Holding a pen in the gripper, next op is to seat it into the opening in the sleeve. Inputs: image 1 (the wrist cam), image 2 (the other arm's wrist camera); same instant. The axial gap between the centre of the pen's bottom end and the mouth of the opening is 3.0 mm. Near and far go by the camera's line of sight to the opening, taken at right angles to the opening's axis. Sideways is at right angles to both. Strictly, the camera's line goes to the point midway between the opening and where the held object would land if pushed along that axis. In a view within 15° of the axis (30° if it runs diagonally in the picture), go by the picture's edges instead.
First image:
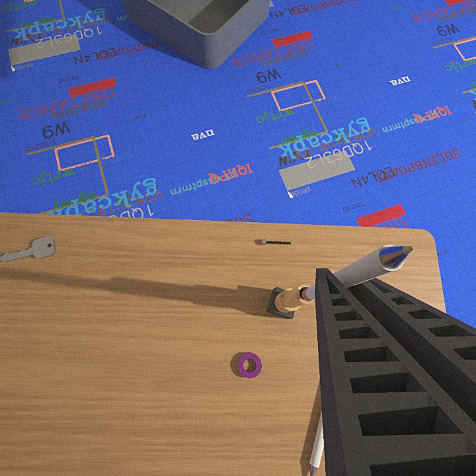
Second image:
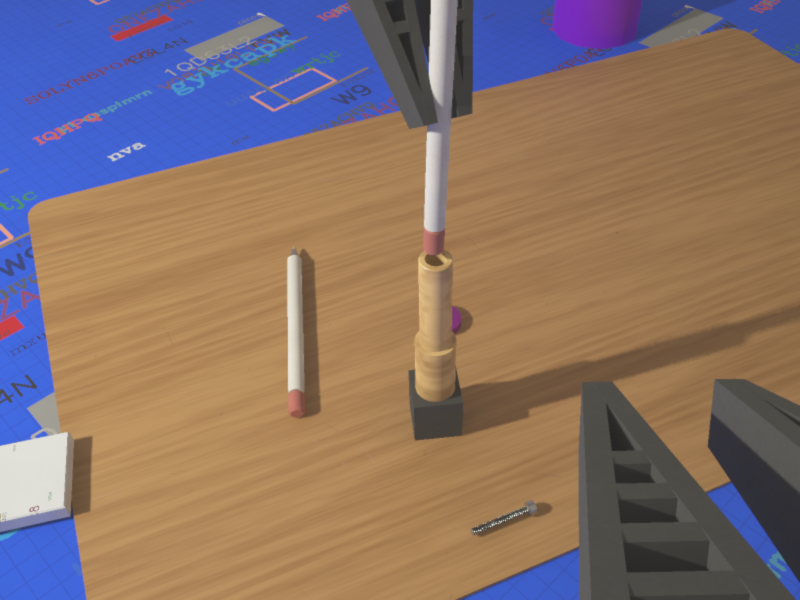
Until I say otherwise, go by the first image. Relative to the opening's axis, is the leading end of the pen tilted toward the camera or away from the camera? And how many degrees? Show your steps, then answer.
If it were straight, the pen would be seen about 16° from end-on
It's seen about 14° from end-on
Its rear end leans 16 - 14 = 2° toward the camera, so its leading end points away from the camera
Answer: away, 2°
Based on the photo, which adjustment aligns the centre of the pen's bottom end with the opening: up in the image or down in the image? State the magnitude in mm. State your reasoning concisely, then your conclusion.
Leading end at (307, 295), opening at (305, 293)
Gap along the axis ≈ 3.0 mm
Pushed straight in, it lands at (306, 295)
Its miss has a component of 2.2 px down in the image
Scale that way ≈ 1.69 px/mm
Offset = 2.2 / 1.69 = 1.3 mm
Answer: up, 1.3 mm
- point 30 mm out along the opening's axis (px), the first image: (320, 287)
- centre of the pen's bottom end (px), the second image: (433, 250)
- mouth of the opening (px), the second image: (435, 258)
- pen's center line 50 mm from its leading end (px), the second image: (438, 129)
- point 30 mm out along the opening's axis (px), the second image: (436, 191)
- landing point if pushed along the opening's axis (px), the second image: (433, 256)
